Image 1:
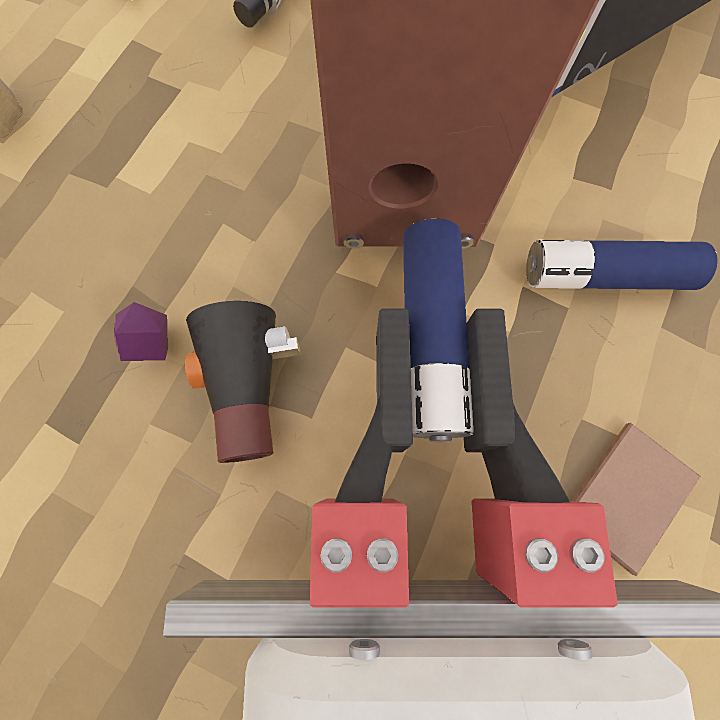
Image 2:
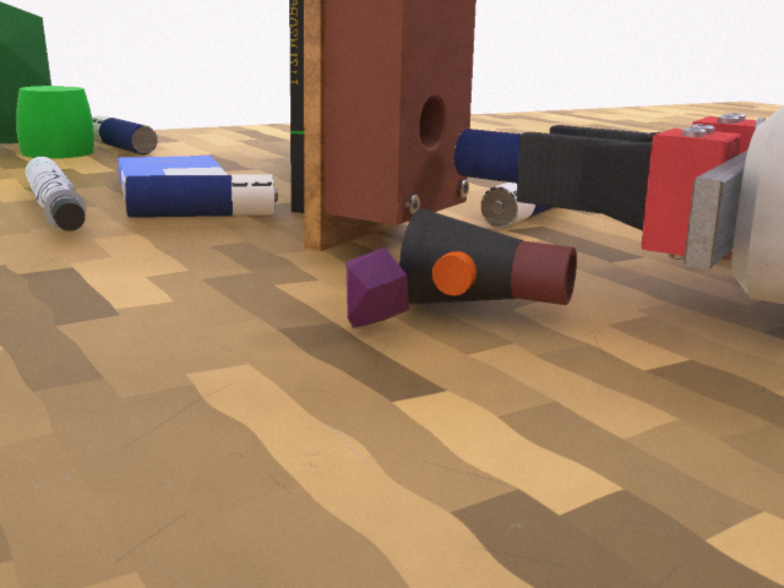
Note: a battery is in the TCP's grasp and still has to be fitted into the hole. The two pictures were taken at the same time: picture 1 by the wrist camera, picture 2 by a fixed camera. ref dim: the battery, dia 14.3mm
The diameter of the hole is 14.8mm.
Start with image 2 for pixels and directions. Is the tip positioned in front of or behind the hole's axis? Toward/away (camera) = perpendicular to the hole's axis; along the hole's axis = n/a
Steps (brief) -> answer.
Image 2: tip at (464, 152), hole at (433, 122)
Image 1: tip at (431, 233), hole at (403, 187)
Let g be the gap along the axis, d the offset away from image 2's camera, and s the offset downward in image 2
s ≈ 7.6 mm
In image 2 it looks 10.2 mm out along the axis: 0.87 g + 0.49 d - 0.01 s = 10.2
In image 1 it looks 6.7 mm across the axis (right is positive): 0.97 d - 0.26 s = 6.7
Solving: g = 6.8 mm, d = 8.9 mm
Answer: behind

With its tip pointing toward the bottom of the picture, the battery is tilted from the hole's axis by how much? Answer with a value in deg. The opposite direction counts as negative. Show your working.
Tip at (464, 152)
10 mm back along its center line: (494, 155)
If it were straight, that would be at (494, 155)
The difference has a component of 0.1 px toward the bottom of the picture
At about 3.43 px/mm, that's 0.1 / 3.43 = 0.0 mm
Its tail end leans asin(0.0 / 10) = 0° that way
Answer: 0
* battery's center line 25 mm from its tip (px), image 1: (435, 328)
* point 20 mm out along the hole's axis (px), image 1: (405, 264)
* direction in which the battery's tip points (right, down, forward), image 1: [0.00, -0.96, 0.27]
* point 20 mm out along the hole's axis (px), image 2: (494, 129)
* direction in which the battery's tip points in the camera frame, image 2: [-0.85, -0.18, 0.50]
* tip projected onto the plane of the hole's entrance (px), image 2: (444, 150)
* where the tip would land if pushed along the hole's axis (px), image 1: (430, 210)
